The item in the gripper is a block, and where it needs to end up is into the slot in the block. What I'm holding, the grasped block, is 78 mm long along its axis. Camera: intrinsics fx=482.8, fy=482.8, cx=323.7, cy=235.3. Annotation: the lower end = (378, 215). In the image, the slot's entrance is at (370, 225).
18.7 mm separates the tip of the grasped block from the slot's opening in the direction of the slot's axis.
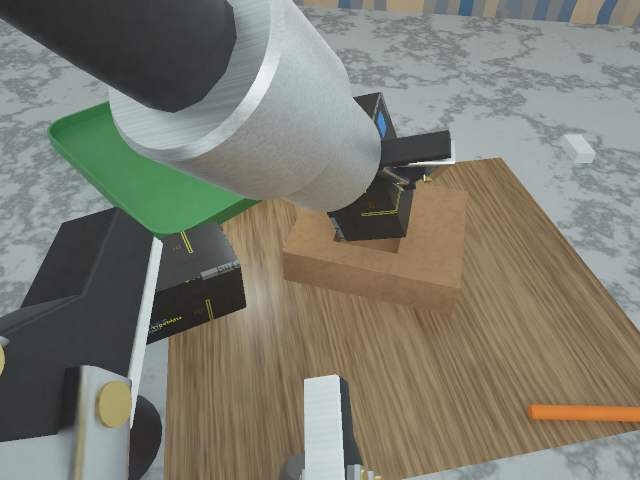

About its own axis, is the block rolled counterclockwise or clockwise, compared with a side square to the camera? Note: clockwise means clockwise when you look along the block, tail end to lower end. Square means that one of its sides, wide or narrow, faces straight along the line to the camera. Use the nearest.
clockwise

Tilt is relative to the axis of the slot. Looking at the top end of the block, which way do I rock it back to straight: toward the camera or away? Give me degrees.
Away from the camera, 6°

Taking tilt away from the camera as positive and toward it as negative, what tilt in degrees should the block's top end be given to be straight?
+6°

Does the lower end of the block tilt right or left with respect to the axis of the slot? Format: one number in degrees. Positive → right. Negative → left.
22

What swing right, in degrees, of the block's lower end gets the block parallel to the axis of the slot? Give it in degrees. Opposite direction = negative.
-22

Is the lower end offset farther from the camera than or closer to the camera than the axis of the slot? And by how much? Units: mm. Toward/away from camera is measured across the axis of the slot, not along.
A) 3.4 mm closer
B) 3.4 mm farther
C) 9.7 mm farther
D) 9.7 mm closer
D

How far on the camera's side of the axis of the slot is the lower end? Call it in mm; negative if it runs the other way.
9.7

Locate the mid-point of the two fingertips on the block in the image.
(368, 187)

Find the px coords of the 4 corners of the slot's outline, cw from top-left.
(347, 200), (406, 211), (397, 253), (332, 241)

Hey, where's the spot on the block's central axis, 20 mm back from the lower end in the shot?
(369, 194)

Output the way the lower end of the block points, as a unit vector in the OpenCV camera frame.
[0.36, 0.65, 0.67]

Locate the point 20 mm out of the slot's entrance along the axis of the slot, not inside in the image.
(373, 204)

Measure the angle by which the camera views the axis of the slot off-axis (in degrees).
48°

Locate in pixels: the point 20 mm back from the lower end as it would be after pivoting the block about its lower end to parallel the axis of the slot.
(382, 191)

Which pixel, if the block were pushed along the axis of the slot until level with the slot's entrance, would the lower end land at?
(376, 236)
